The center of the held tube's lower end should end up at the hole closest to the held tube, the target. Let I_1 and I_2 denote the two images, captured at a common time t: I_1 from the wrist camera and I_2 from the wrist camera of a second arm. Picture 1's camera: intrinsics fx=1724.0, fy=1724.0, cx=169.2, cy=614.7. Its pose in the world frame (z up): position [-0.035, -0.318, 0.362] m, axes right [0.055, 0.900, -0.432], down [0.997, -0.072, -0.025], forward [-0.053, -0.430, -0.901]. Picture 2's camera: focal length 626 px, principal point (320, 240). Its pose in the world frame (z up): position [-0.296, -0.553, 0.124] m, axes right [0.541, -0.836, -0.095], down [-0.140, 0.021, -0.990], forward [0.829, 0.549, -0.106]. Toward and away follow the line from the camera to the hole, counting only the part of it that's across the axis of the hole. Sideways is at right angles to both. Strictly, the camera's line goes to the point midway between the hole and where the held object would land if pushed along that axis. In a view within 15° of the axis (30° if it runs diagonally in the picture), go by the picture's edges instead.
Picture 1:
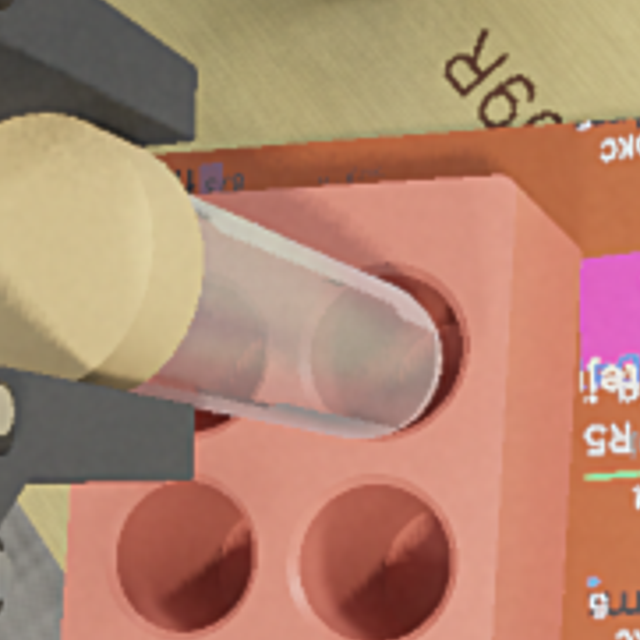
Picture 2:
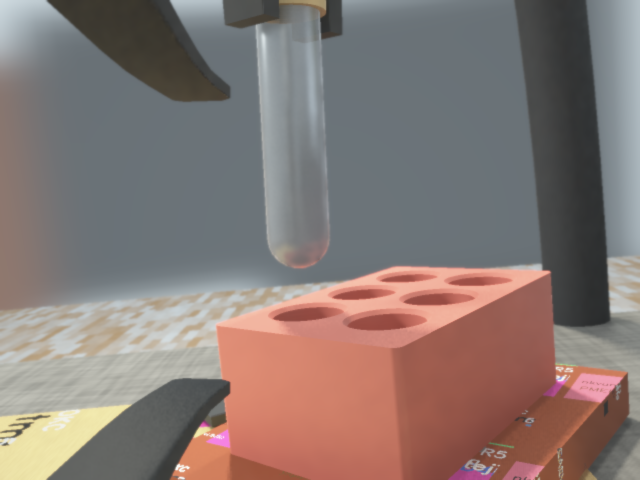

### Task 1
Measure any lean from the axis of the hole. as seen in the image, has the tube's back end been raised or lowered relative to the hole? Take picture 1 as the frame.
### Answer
it's been lowered.

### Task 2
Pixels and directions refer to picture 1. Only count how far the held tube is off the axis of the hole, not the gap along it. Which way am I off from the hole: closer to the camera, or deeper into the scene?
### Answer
Closer to the camera.

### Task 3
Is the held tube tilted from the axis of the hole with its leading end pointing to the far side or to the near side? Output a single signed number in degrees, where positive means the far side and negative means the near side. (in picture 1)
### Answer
0
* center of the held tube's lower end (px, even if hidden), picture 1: (388, 368)
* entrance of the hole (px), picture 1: (382, 352)
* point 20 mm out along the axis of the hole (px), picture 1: (343, 332)
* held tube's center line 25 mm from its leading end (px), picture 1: (332, 350)
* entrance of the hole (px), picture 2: (308, 311)
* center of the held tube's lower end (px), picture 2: (300, 267)
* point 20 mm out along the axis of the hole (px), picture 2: (303, 261)
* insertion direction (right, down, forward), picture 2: [0.09, 0.99, 0.11]
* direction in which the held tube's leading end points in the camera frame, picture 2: [0.05, 0.99, 0.09]
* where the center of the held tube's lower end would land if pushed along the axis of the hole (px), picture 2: (304, 307)
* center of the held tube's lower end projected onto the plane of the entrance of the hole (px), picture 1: (418, 383)
